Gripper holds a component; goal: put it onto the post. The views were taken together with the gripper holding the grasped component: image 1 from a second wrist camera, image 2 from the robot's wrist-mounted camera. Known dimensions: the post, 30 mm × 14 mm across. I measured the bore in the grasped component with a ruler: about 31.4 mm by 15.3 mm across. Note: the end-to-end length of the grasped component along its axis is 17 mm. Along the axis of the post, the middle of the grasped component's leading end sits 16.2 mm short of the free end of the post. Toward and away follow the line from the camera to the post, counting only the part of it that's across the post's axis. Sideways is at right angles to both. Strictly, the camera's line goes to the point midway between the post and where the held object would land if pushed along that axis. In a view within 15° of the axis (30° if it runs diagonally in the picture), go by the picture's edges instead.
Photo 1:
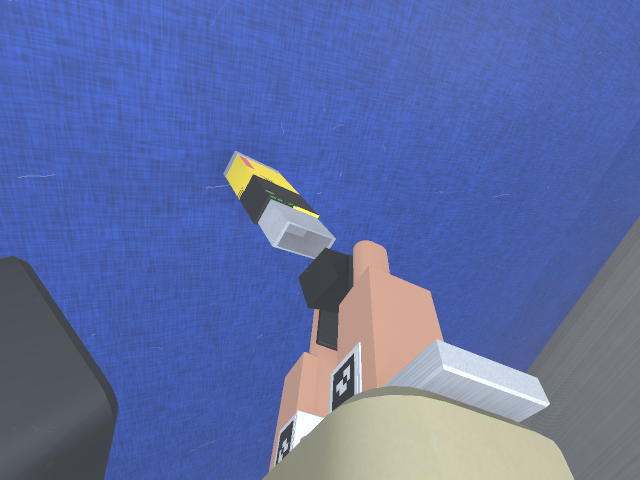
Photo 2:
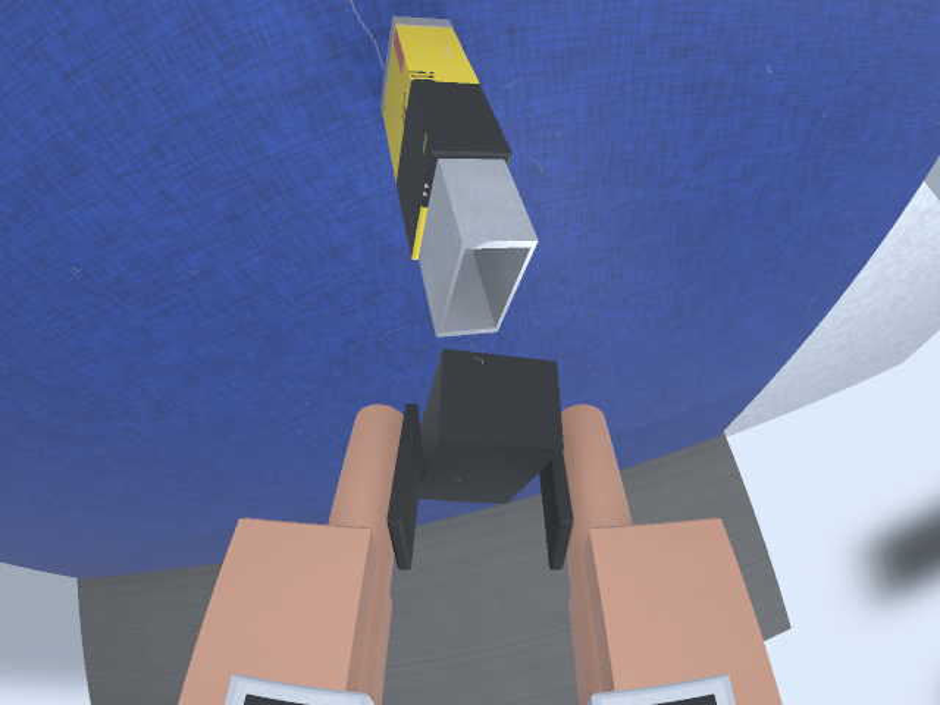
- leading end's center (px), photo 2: x=478, y=399
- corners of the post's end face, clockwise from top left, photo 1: x=287, y=220, x=336, y=238, x=321, y=261, x=272, y=246
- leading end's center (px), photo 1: x=340, y=270
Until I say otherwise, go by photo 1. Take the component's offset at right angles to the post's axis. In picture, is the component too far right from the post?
Yes
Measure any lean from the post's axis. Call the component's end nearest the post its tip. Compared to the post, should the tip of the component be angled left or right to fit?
Left.
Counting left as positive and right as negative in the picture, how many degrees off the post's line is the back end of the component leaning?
12°
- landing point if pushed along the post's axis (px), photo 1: x=325, y=252
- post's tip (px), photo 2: x=482, y=293
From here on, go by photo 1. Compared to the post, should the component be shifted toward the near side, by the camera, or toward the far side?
Toward the near side, 13 mm.
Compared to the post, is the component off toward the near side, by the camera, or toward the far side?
Toward the far side, 13 mm.
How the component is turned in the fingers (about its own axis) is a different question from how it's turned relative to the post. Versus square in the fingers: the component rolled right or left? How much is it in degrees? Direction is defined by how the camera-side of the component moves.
right, 12°
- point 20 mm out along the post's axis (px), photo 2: x=509, y=384
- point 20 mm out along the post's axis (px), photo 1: x=324, y=266
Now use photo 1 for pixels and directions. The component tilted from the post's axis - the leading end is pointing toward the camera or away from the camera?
toward
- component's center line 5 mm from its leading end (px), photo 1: x=344, y=279
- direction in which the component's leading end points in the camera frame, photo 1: [-0.31, -0.69, 0.66]
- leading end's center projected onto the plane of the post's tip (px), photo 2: x=461, y=332
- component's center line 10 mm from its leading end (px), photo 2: x=478, y=446
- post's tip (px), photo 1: x=305, y=242
